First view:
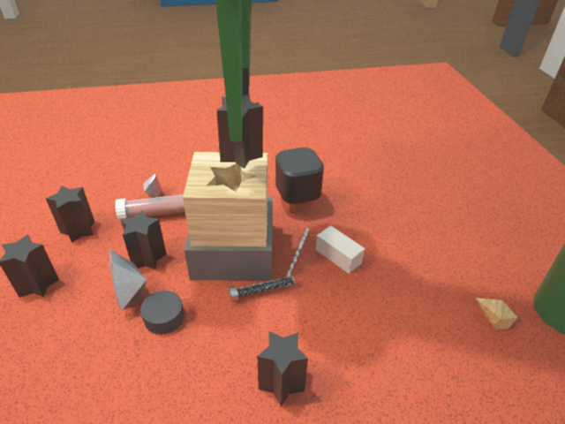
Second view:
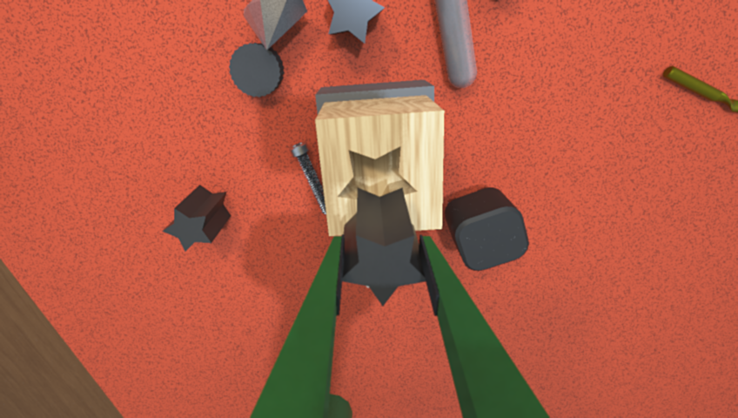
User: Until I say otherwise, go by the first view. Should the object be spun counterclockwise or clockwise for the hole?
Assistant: Counterclockwise
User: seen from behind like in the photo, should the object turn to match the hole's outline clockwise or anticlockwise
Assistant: anticlockwise
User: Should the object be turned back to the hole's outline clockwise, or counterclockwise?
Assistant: counterclockwise
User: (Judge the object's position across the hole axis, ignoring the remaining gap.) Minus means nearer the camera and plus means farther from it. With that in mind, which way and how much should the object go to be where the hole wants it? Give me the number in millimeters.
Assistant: +1 mm
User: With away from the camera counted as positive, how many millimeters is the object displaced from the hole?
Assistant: -1 mm
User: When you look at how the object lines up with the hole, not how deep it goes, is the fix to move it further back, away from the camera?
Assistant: Yes
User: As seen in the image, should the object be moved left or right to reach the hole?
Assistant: Left
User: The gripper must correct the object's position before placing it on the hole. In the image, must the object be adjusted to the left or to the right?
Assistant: To the left
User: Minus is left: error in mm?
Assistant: 9 mm
